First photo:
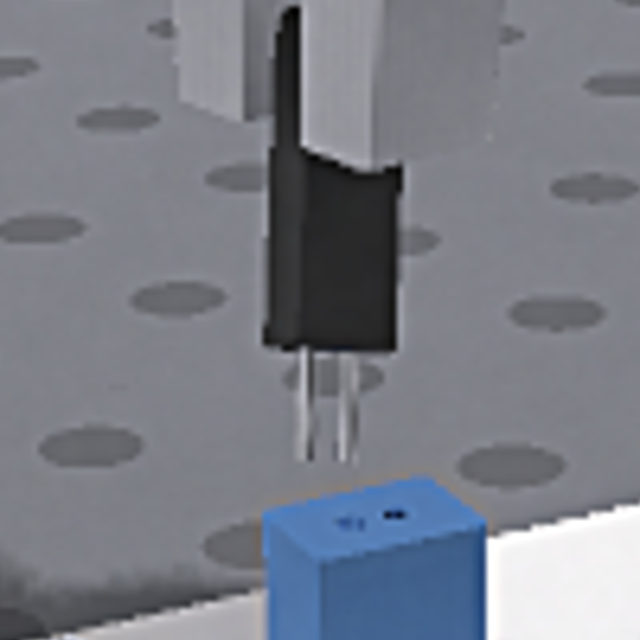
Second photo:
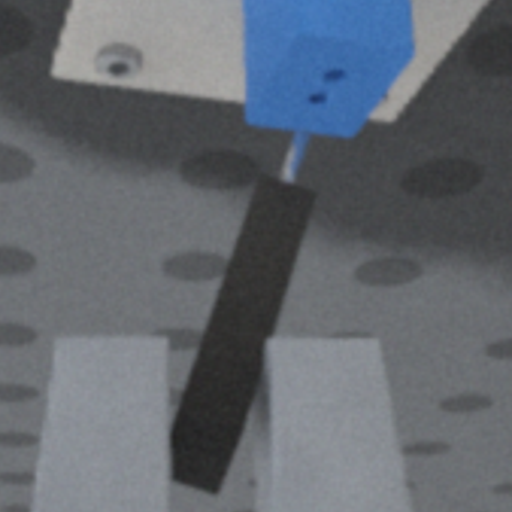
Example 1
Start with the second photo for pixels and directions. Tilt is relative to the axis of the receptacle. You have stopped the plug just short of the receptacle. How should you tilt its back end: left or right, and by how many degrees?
Right, 14°
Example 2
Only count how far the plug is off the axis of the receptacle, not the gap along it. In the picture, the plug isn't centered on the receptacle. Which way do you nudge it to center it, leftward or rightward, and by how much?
Rightward, 2.5 mm
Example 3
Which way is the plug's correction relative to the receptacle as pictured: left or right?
Right
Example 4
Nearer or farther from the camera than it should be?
farther
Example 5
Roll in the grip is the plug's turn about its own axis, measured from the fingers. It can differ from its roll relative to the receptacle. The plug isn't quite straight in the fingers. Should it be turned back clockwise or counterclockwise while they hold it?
It should be turned back counterclockwise, 8 degrees.
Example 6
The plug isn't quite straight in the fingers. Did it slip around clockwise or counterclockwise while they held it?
It slipped around clockwise, 8 degrees.
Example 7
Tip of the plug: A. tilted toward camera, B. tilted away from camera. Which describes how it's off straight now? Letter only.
B
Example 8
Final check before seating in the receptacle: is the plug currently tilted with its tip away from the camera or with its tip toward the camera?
It is tilted with its tip 20° away from the camera.
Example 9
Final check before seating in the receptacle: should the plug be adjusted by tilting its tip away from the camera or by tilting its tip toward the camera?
It should be adjusted by tilting its tip 20° toward the camera.
